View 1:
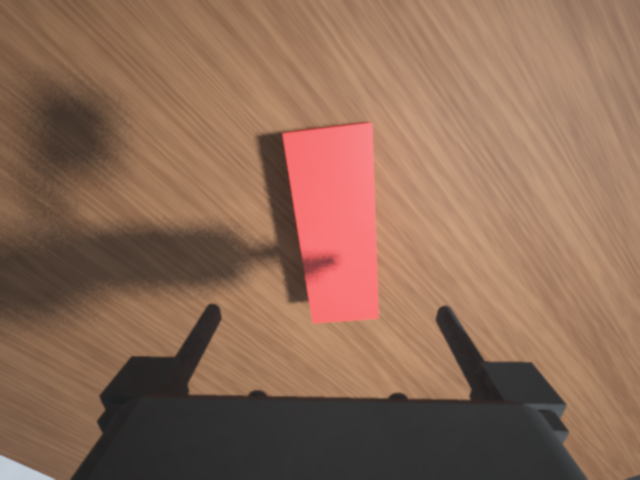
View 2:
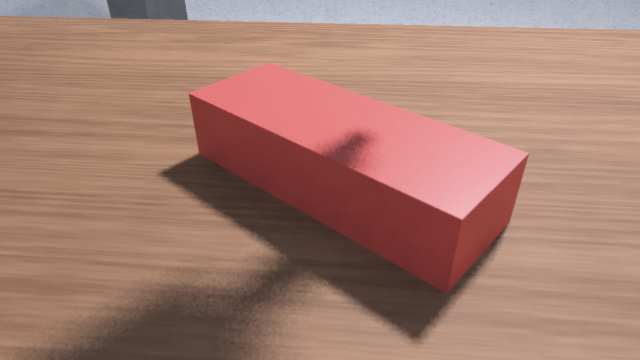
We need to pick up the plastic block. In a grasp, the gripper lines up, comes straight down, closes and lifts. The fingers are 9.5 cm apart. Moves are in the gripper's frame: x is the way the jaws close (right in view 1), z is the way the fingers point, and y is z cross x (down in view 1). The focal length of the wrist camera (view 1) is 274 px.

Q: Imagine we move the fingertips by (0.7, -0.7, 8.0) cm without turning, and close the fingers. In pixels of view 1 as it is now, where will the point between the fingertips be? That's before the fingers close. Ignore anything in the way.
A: (338, 230)

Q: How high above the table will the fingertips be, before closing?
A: 1.7 cm

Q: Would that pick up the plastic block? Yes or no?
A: Yes

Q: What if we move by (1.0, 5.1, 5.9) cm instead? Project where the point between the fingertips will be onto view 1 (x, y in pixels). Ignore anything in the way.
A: (342, 316)

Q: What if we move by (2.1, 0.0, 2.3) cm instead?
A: (369, 284)

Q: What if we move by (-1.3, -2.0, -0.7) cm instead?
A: (295, 284)

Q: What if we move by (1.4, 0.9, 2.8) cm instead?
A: (353, 294)

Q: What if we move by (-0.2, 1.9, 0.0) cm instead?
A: (322, 345)

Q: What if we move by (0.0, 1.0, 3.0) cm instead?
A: (327, 292)

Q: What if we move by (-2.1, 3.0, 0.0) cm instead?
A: (285, 362)

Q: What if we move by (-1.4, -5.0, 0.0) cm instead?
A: (289, 205)
